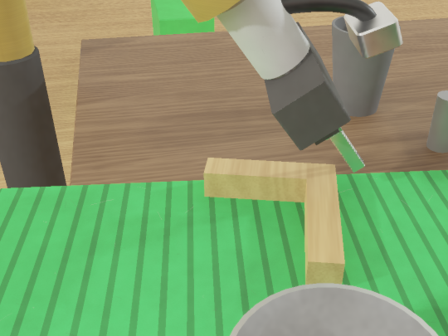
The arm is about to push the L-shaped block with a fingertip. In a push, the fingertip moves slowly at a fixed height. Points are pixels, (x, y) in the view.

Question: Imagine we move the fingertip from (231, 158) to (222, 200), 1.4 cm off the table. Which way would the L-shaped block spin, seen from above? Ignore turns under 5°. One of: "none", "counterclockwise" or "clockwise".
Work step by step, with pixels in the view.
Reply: In the view, it goes mostly down.
The center of mass is at (293, 202).
The push's line passes left of the center of mass.
Pushing down, left of the center of mass, turns it counterclockwise.
Answer: counterclockwise
